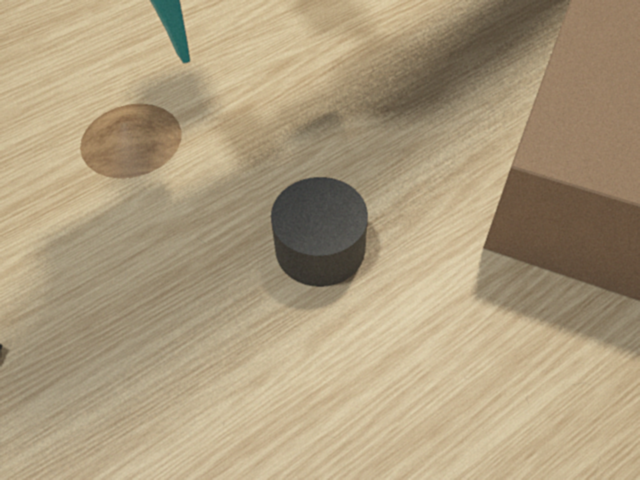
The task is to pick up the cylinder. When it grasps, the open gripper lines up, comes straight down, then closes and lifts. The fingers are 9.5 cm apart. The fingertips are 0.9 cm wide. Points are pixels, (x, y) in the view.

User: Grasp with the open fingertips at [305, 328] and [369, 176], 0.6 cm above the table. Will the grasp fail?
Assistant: No
